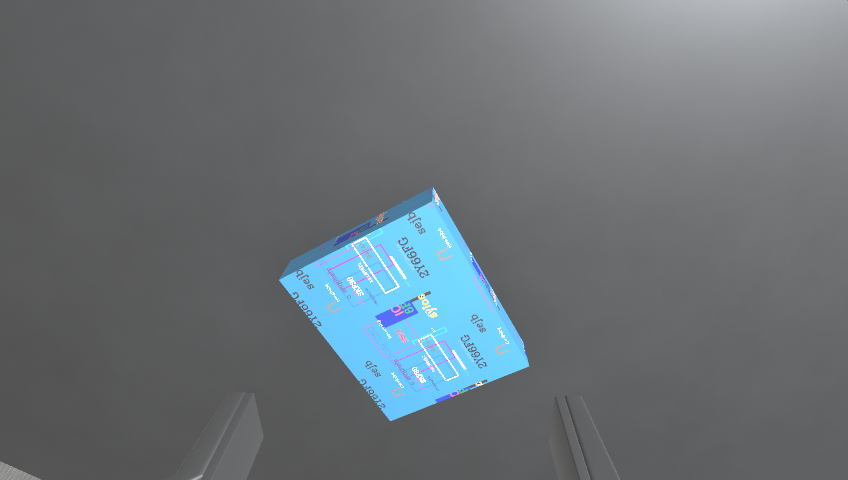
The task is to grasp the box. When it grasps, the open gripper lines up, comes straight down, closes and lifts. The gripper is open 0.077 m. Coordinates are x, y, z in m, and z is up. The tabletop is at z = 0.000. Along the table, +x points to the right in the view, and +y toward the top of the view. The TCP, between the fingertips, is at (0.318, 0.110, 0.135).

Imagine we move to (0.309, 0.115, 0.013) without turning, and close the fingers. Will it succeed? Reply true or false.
false
